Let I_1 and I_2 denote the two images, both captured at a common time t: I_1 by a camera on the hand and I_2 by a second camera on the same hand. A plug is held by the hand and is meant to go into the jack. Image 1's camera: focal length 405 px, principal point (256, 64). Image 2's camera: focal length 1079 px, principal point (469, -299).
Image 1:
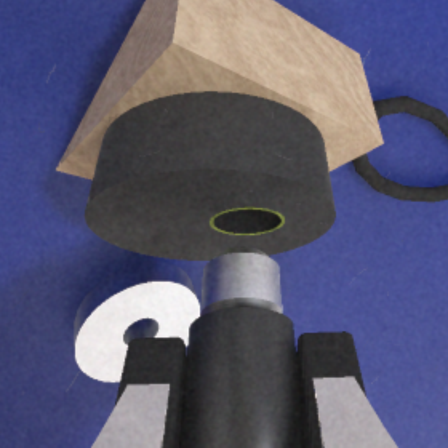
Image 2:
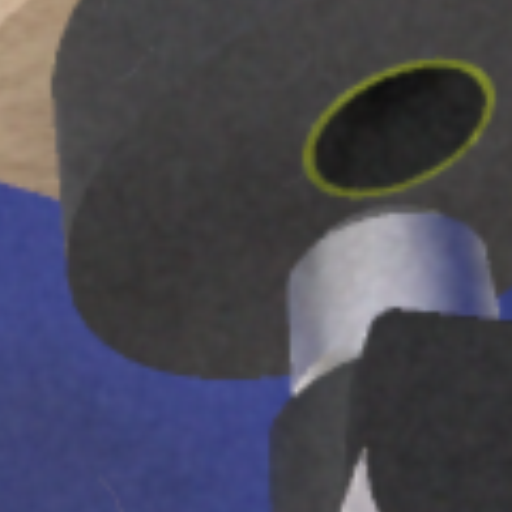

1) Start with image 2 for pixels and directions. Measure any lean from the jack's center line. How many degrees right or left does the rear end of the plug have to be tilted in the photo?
10° right.

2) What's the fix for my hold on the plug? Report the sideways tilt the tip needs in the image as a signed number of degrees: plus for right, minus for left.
-10°

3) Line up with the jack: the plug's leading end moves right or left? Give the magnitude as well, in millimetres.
right, 5 mm

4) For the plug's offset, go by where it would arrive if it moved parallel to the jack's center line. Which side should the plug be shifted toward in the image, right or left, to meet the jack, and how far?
Right, 5 mm

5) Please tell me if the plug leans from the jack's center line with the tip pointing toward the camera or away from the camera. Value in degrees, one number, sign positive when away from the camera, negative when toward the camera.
4
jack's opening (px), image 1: (247, 222)
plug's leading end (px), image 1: (241, 259)
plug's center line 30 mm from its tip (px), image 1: (242, 434)
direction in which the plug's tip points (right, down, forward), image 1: [-0.03, -0.62, 0.78]
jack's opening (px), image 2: (401, 130)
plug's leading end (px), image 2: (384, 247)
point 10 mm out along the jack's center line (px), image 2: (437, 223)
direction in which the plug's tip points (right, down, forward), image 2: [-0.20, -0.51, 0.84]
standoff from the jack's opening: 10 mm
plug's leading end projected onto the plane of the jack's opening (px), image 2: (351, 149)
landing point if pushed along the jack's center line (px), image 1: (240, 215)

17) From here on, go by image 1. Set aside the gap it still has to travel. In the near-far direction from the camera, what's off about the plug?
It's too near the camera.

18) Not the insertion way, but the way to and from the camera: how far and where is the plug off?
5 mm too close to the camera
